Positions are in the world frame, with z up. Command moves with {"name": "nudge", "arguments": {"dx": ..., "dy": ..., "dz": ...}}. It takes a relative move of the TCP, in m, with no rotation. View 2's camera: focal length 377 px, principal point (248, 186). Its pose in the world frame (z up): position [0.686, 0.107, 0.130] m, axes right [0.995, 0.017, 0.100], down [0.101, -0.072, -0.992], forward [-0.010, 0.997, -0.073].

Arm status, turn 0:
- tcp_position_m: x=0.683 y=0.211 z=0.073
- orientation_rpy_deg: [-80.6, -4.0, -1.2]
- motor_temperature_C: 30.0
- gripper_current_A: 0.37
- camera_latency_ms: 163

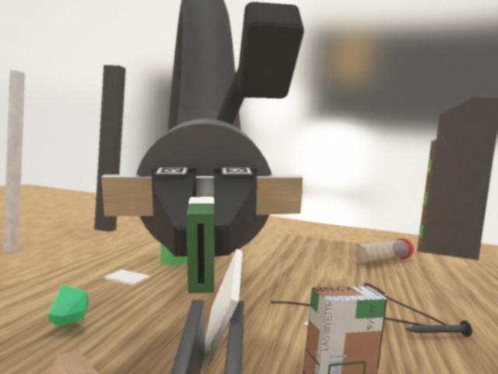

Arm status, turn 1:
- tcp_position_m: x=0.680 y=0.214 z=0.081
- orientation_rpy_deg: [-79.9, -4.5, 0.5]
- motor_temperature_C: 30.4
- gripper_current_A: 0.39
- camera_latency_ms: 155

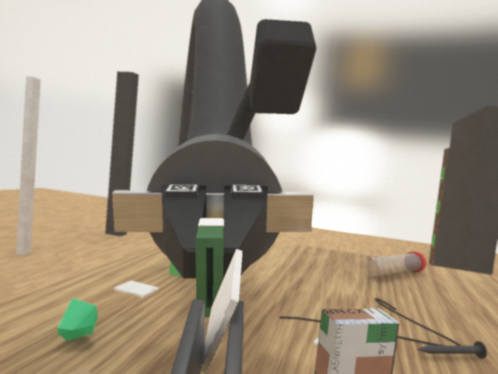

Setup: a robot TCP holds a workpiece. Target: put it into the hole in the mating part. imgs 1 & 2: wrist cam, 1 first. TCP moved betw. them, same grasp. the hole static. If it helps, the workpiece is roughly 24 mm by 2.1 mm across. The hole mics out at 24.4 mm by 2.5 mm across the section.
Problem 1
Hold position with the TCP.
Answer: {"name": "nudge", "arguments": {"dx": 0.000, "dy": 0.000, "dz": 0.000}}
